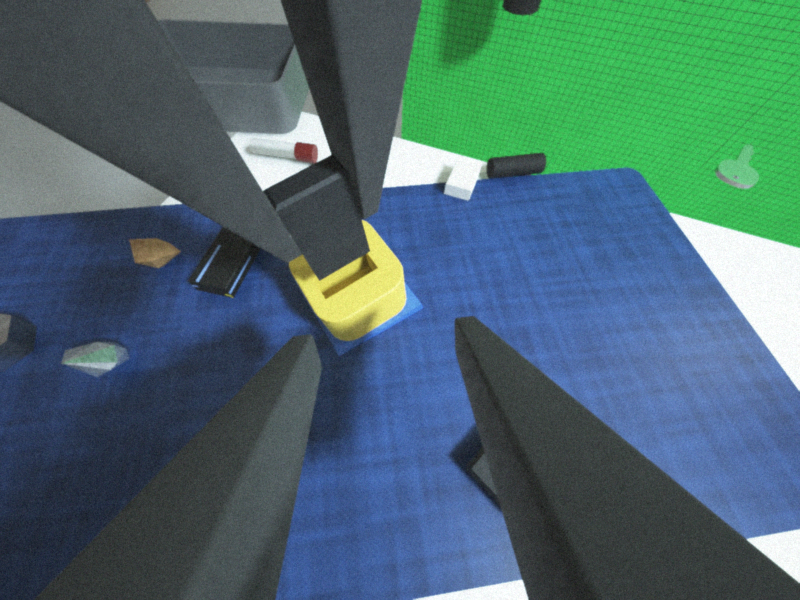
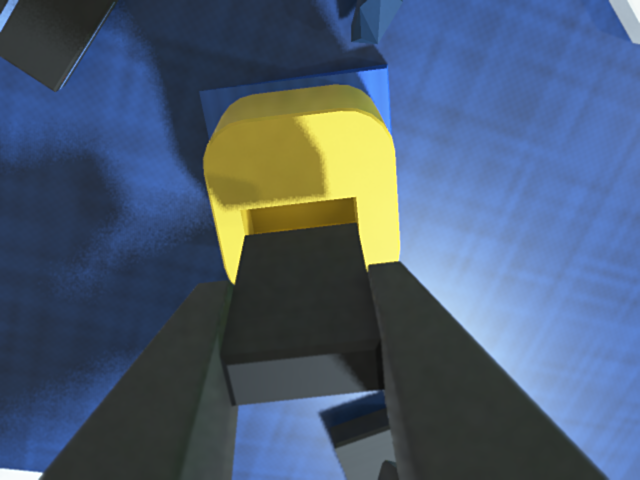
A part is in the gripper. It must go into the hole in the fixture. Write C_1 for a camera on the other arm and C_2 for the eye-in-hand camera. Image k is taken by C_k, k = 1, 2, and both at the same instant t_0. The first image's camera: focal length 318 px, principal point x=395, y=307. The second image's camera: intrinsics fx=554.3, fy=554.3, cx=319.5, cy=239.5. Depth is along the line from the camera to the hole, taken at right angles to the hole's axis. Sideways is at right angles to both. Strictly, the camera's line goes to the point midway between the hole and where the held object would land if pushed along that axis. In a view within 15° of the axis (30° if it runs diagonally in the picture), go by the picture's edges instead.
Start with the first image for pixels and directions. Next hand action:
It's lined up and straight, so push it straight in.
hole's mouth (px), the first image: x=345, y=273
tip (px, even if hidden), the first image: x=340, y=259
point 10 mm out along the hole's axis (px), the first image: x=340, y=262
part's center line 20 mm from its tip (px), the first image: x=327, y=231
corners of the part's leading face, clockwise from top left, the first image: x=312, y=265, x=358, y=239, x=367, y=252, x=321, y=279
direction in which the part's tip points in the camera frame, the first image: [0.09, 0.41, 0.91]
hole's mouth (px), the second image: x=301, y=228
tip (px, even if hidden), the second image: x=303, y=247
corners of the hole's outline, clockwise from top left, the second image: x=240, y=210, x=356, y=196, x=360, y=245, x=249, y=258
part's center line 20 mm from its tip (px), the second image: x=303, y=291
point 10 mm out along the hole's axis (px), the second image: x=301, y=246
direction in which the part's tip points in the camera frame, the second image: [-0.03, -0.45, 0.89]
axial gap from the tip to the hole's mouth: 11 mm
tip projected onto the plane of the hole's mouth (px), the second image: x=303, y=226
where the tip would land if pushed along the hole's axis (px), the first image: x=345, y=272
